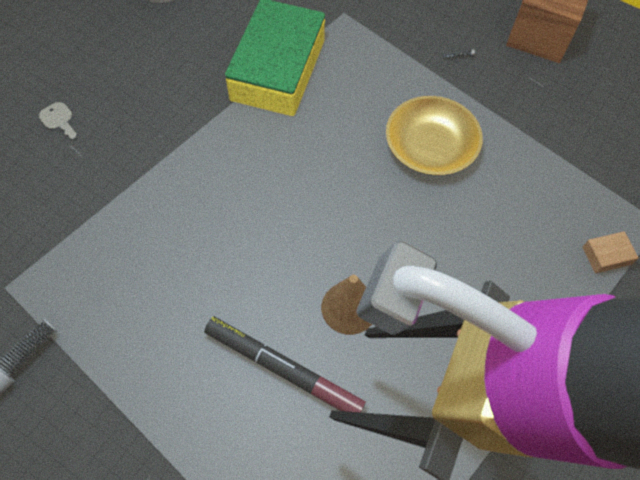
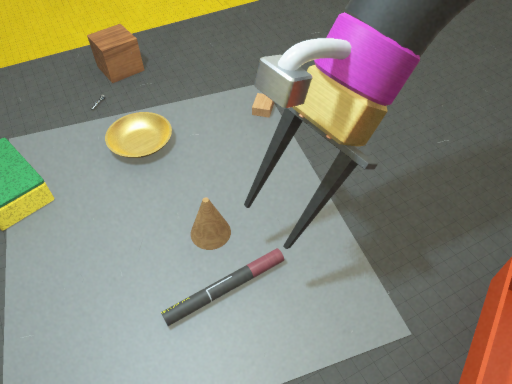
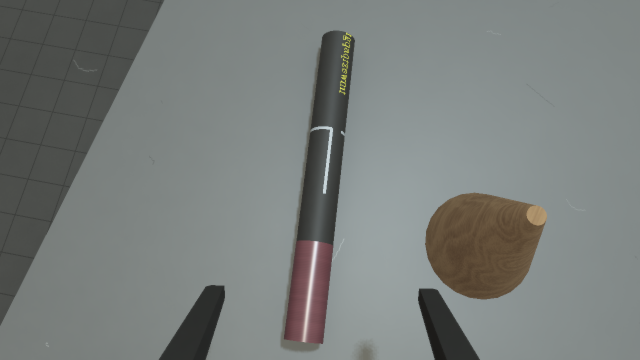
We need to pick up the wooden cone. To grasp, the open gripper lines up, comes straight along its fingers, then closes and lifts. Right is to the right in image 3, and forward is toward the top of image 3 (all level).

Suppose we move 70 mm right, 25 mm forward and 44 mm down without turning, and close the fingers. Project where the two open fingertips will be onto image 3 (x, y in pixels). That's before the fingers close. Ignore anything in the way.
(425, 233) and (571, 235)

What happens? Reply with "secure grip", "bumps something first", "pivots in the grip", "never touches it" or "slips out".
secure grip

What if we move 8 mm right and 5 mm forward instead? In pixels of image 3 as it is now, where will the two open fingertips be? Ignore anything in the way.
(250, 274) and (442, 276)

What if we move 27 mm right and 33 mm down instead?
(315, 296) and (474, 299)

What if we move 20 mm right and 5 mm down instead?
(292, 292) and (479, 295)

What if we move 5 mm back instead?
(223, 309) and (419, 312)

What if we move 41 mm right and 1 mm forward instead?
(361, 289) and (555, 292)

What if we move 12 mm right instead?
(265, 291) and (458, 293)

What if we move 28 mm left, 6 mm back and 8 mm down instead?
(140, 312) and (325, 315)
